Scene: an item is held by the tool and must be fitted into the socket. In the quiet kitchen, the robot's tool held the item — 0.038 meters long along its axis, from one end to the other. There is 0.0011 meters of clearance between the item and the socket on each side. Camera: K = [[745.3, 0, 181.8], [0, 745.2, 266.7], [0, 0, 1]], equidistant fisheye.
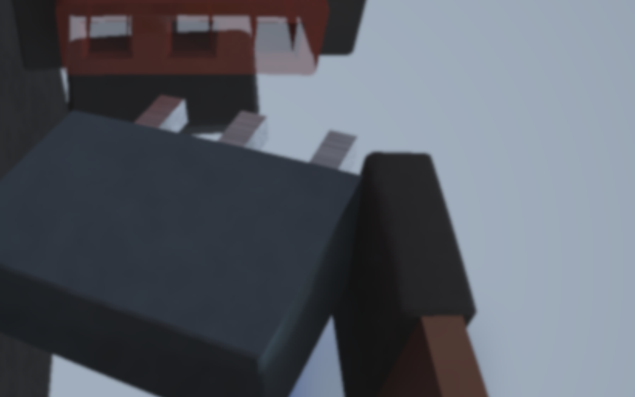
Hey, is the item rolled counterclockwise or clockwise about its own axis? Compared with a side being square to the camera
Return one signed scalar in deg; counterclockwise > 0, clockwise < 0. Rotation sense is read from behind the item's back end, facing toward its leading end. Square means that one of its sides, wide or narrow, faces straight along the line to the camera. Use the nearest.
33
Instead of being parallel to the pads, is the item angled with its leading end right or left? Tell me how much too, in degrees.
30° right
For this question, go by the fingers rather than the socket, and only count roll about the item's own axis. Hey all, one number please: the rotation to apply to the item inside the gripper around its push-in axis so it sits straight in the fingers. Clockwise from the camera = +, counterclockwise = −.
9°
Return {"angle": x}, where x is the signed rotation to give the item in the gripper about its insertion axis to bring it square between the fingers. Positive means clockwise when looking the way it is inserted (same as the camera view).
{"angle": 9}
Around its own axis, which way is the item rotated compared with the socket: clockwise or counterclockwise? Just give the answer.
counterclockwise
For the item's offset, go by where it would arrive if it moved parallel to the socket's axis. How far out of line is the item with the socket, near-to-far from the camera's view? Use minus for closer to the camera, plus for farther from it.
+2 mm
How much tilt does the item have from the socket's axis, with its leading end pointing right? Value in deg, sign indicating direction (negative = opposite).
29
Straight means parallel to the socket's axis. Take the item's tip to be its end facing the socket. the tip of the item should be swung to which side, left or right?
left
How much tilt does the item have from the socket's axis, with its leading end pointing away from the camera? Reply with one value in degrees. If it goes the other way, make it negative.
13
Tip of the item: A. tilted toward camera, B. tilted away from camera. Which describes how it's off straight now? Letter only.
B
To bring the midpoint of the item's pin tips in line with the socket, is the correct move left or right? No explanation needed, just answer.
left
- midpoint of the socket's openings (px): (191, 39)
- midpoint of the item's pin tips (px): (255, 125)
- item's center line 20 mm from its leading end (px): (179, 222)
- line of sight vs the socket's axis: 41°
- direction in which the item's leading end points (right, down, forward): [0.48, -0.66, 0.57]
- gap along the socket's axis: 16 mm
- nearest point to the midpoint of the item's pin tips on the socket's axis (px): (196, 121)
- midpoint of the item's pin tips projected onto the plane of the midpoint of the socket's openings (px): (245, 43)
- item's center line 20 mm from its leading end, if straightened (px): (269, 256)
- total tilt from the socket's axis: 32°
